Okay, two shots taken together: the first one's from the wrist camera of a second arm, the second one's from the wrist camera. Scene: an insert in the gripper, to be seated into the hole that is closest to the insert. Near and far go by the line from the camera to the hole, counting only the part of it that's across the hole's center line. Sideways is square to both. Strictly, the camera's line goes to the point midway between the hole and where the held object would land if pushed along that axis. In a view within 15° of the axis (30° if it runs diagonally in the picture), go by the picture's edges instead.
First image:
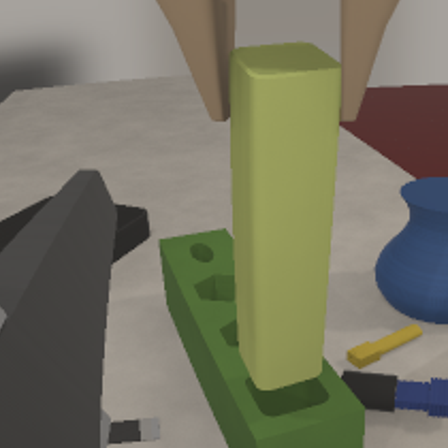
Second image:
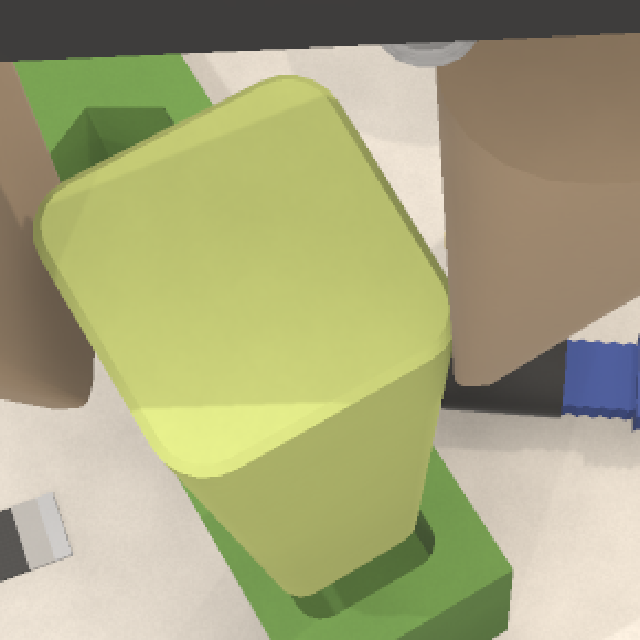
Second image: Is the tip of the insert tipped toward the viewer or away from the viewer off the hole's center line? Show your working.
If it were straight, the insert would be seen about 20° from end-on
It's seen about 9° from end-on
Its rear end leans 20 - 9 = 11° toward the viewer, so its tip points away from the viewer
Answer: away
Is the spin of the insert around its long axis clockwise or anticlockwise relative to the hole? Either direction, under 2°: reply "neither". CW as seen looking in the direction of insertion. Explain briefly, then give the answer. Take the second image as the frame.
Across its tip, its midline runs from (256, 538) to (383, 465)
Matched to the hole, that would run from (256, 537) to (383, 465)
So it's rolled about 0°
Answer: neither
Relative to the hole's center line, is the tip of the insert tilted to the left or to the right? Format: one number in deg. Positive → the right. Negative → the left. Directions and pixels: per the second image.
-1
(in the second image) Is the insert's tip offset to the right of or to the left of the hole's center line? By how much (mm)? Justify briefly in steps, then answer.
Tip at (320, 501), hole at (340, 526)
Gap along the axis ≈ 14.4 mm
Pushed straight in, it lands at (329, 526)
Its miss has a component of 10.3 px to the left
Scale that way ≈ 5.24 px/mm
Offset = 10.3 / 5.24 = 2.0 mm
Answer: left, 2.0 mm
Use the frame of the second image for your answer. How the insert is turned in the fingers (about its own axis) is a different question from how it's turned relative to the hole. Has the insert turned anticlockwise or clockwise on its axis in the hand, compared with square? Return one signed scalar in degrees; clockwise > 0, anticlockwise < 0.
-28
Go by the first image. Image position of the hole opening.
(286, 389)
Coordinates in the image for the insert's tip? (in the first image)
(279, 360)
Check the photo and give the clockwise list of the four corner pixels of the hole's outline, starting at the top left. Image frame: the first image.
(241, 377), (305, 361), (333, 400), (265, 419)
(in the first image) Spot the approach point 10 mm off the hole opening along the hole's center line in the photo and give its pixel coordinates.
(285, 370)
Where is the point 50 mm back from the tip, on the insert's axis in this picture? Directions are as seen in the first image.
(280, 263)
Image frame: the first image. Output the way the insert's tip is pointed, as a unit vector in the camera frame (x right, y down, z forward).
[-0.06, 0.87, 0.49]
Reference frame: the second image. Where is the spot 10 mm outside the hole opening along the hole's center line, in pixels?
(335, 509)
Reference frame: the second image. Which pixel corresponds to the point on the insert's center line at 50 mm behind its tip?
(303, 447)
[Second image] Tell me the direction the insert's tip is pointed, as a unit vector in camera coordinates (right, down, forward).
[-0.10, 0.15, 0.98]
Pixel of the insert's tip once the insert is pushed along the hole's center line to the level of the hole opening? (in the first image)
(281, 388)
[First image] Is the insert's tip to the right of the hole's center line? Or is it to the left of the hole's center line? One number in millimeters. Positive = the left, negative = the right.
2.1
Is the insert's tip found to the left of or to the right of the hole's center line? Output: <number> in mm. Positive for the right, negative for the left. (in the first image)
-2.1
